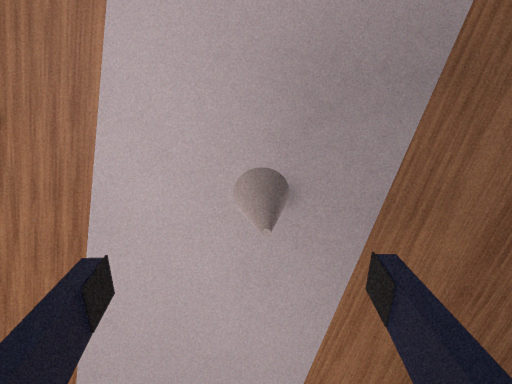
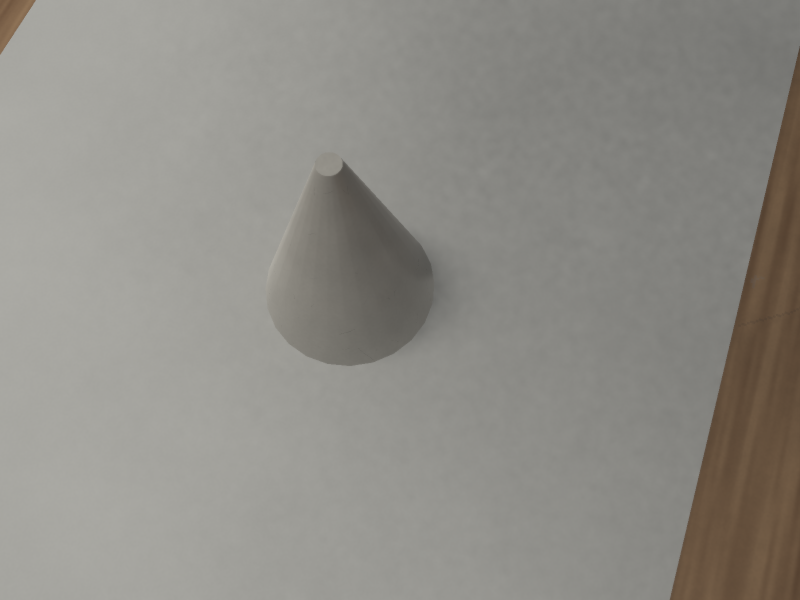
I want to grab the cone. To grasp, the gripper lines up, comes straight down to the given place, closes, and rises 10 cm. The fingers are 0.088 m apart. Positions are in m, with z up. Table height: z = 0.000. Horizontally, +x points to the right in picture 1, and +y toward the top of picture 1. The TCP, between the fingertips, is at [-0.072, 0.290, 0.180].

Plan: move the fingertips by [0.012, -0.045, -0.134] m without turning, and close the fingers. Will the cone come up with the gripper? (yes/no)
yes
